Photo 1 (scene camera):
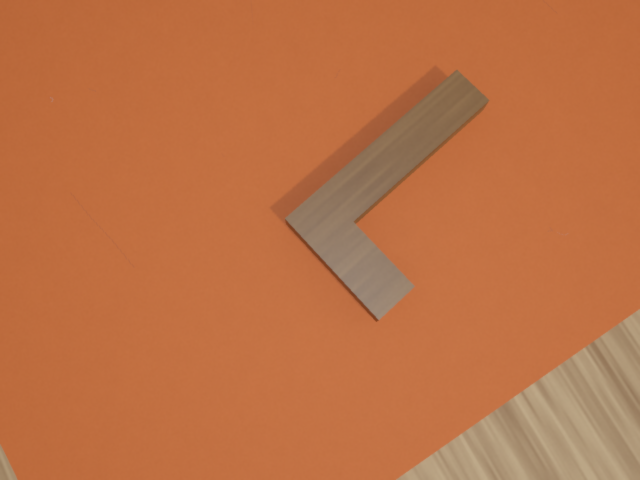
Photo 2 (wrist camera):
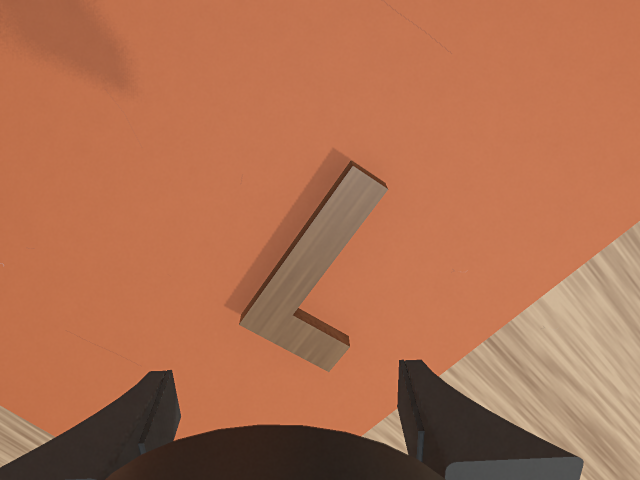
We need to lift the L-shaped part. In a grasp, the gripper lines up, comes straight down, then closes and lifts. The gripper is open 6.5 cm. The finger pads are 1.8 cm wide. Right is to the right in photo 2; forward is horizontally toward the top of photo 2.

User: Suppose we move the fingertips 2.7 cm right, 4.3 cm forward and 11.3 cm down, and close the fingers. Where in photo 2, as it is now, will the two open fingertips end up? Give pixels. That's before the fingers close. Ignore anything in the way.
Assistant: (282, 153) and (420, 147)

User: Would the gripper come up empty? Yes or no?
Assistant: Yes

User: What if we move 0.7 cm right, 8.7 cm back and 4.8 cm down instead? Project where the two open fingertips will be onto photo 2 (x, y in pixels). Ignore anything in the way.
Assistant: (240, 467) and (382, 461)
